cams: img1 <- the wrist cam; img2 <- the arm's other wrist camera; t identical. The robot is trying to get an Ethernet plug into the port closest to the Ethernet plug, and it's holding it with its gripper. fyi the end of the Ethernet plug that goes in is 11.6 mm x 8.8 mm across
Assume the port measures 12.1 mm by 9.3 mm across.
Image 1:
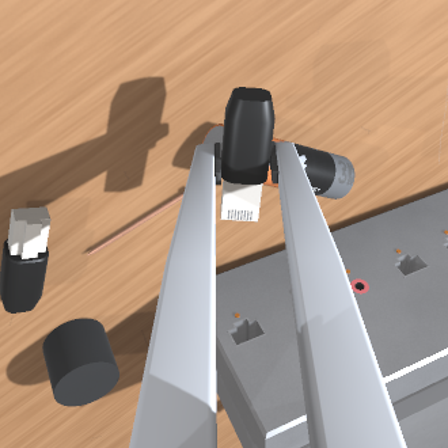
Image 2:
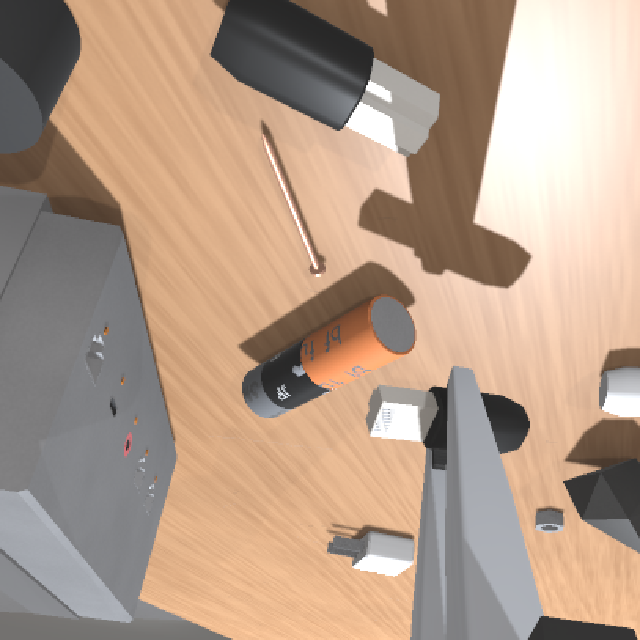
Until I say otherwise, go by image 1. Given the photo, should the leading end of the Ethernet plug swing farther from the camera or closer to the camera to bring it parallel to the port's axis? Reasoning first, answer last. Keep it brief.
If it were straight, the Ethernet plug would be seen about 45° from end-on
It's seen about 57° from end-on
Its back end leans 57 - 45 = 12° farther from the camera, so its leading end points closer to the camera
Final answer: farther

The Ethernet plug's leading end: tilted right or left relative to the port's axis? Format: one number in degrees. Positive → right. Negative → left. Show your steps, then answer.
Leading end at (238, 215)
30 mm back along its center line: (248, 129)
If it were straight, that would be at (238, 141)
The difference has a component of 10.3 px right
At about 3.43 px/mm, that's 10.3 / 3.43 = 3.0 mm
Its back end leans asin(3.0 / 30) = 6° that way, so its leading end points left
Final answer: -6

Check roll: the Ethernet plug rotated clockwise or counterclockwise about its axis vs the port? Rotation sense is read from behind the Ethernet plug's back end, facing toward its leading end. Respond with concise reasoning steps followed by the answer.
Across its leading end, its midline runs from (220, 214) to (257, 216)
Matched to the port, that would run from (222, 218) to (254, 212)
So it's rolled about 24° clockwise
Final answer: clockwise

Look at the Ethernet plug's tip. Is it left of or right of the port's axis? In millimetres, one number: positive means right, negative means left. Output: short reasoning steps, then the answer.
Leading end at (238, 215), port at (246, 332)
Gap along the axis ≈ 69.6 mm
Pushed straight in, it lands at (240, 342)
Its miss has a component of 6.5 px left
Scale that way ≈ 2.56 px/mm
Offset = 6.5 / 2.56 = 2.5 mm
Final answer: -2.5

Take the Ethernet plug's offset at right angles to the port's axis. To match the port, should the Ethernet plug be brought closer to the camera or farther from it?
Farther
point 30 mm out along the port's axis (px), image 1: (246, 283)
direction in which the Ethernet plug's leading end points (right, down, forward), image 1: [-0.07, 0.90, 0.43]
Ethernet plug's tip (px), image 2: (373, 410)
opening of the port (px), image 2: (95, 359)
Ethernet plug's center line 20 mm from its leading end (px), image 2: (446, 419)
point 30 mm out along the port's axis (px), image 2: (217, 380)
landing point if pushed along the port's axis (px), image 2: (87, 361)
